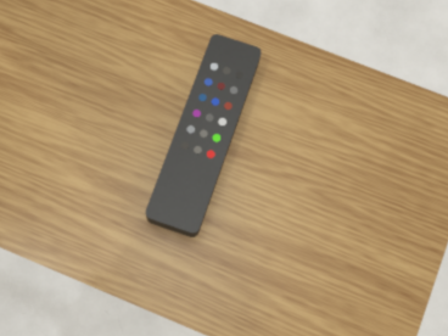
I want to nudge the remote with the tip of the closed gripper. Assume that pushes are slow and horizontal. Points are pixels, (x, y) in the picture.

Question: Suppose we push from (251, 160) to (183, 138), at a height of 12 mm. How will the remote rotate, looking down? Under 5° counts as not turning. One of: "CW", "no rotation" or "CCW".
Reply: CW
